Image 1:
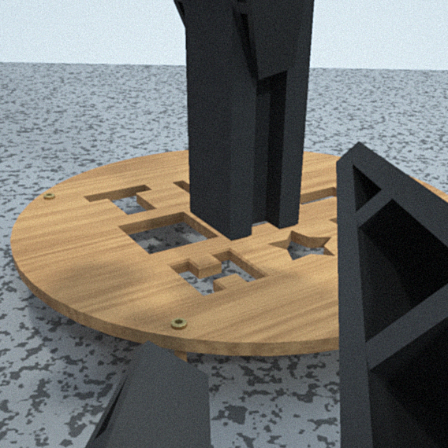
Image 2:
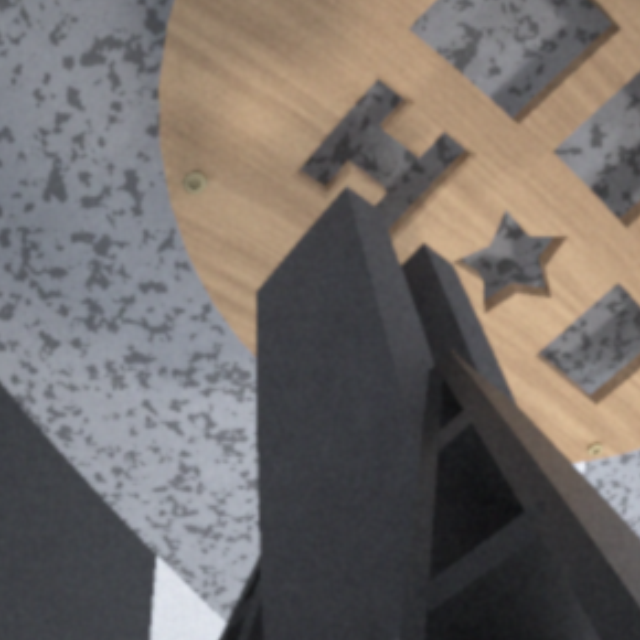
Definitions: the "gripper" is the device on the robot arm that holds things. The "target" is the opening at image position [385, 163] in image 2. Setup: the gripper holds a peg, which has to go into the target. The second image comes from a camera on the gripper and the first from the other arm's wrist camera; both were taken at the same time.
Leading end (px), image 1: x=243, y=220
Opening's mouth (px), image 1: x=217, y=269
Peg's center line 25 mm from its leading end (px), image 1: x=244, y=161
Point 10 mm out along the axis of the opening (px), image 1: x=217, y=250
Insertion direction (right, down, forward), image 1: [-0.03, 0.86, 0.52]
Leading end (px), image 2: x=354, y=274
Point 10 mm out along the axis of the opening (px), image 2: x=390, y=176
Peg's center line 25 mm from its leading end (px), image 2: x=368, y=335
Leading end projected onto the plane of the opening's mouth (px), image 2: x=343, y=218
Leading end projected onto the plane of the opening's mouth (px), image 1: x=242, y=286
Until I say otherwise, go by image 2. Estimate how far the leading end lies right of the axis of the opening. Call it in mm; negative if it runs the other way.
-14.7
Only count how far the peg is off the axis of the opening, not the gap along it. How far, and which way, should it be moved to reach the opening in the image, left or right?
14.7 mm right
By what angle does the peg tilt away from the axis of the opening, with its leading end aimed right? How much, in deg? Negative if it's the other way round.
-1
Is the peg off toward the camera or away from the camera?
away from the camera
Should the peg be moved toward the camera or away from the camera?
toward the camera
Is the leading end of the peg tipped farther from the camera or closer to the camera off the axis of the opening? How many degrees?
1 deg closer
